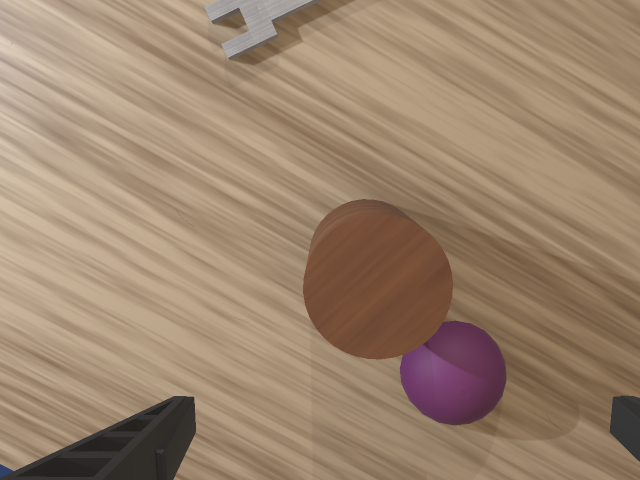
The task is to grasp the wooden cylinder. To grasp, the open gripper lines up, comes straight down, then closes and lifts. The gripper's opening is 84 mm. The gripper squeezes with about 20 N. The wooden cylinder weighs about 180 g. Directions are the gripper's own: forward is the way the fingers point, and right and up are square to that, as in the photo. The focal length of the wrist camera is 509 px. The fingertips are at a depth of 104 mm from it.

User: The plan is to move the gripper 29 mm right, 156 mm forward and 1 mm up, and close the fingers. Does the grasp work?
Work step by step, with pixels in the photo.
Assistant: Open fingertips: [332, 256] and [499, 255]
Their height above the table: 55 mm
Way in: a finger hits the wooden cylinder at [329, 273].
Answer: No

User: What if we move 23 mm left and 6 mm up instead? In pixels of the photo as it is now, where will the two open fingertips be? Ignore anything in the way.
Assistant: [79, 384] and [494, 384]

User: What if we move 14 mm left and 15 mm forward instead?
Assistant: [152, 380] and [511, 380]
